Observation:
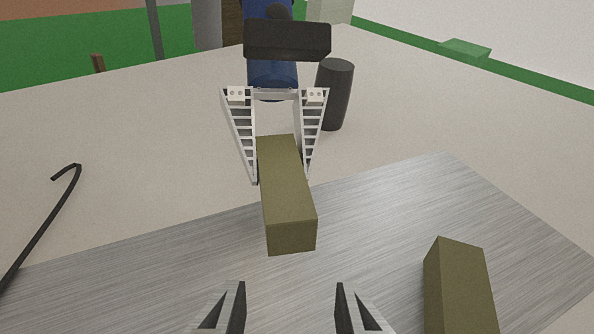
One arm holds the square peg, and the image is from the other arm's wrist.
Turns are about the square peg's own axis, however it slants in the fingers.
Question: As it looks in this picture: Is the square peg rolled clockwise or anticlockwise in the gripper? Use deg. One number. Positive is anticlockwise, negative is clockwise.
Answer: 5
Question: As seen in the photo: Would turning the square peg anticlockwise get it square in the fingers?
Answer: No
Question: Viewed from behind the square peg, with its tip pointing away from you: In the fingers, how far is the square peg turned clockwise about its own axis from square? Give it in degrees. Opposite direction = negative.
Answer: 5
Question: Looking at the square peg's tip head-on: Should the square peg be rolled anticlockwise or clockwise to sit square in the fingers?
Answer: Clockwise
